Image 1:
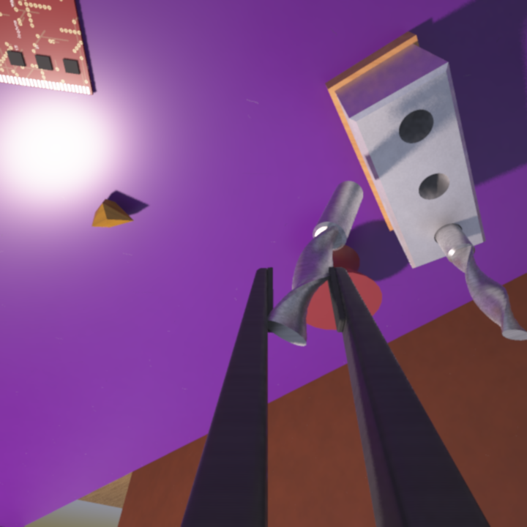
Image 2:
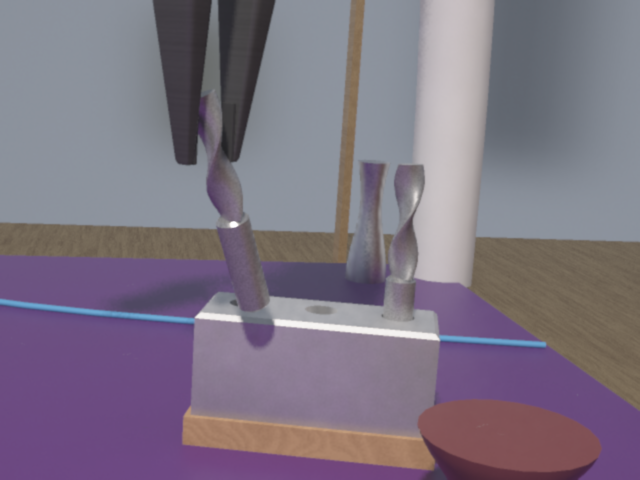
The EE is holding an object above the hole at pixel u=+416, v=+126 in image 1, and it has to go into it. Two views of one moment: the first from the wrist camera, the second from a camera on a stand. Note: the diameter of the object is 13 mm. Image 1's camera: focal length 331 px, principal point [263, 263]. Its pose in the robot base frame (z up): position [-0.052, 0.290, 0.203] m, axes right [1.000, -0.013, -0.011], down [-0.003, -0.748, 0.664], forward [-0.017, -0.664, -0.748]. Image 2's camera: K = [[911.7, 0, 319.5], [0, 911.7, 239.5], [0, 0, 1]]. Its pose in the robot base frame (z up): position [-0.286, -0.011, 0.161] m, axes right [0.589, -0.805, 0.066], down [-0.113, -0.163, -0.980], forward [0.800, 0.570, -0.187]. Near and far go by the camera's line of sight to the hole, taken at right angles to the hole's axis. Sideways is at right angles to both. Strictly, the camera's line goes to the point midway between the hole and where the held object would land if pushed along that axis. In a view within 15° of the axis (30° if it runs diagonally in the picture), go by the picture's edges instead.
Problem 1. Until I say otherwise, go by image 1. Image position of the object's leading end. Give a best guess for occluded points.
[349, 193]

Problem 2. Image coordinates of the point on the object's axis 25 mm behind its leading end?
[337, 219]

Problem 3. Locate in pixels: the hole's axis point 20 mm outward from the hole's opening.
[433, 145]

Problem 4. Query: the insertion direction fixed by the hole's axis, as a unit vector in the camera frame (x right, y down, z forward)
[0.01, -0.66, 0.75]

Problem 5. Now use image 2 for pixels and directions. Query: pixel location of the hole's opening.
[246, 303]

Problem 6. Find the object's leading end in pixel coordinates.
[254, 305]

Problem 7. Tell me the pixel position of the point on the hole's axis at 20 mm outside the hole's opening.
[248, 258]

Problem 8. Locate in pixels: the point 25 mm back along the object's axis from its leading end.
[240, 250]

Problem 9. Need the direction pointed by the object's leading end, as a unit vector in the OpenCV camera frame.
[0.19, 0.87, 0.45]

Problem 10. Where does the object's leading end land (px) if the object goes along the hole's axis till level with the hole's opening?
[253, 327]

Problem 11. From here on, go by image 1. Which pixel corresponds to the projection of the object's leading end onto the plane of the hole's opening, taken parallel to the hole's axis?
[345, 183]

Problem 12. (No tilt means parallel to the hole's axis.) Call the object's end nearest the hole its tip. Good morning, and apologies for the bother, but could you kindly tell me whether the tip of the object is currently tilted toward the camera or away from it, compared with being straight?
Away

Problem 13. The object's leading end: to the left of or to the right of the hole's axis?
left

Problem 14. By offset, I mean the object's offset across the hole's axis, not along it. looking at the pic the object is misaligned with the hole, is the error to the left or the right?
to the left

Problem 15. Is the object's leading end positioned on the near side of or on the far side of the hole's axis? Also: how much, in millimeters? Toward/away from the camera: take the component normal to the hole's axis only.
5.0 mm to the far side

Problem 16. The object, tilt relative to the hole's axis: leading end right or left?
right

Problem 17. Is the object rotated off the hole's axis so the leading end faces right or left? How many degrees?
16° right
